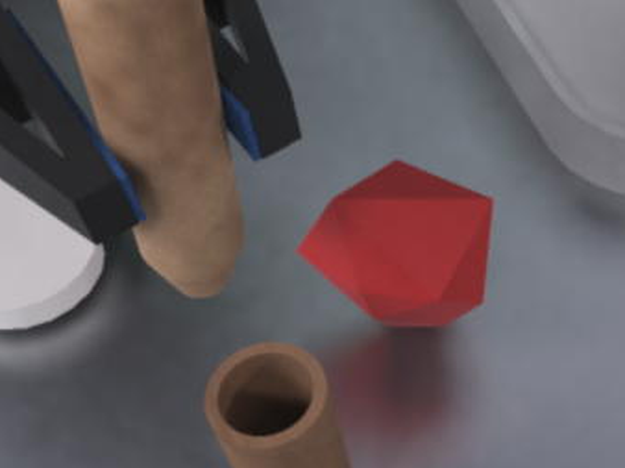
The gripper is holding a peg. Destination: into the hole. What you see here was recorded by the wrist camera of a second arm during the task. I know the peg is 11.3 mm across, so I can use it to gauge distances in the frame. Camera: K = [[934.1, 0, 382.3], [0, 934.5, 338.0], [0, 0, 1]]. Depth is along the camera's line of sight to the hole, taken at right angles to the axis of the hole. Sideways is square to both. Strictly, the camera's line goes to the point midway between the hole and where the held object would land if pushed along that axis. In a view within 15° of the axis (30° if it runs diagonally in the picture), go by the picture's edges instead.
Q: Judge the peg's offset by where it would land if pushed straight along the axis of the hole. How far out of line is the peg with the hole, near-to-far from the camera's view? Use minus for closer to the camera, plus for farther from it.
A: +8.6 mm

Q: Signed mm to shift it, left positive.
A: -1.6 mm

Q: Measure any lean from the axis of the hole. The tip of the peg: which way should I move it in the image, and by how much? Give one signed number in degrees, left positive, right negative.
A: -5.5°

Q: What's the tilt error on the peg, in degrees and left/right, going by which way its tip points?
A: 5.5° left
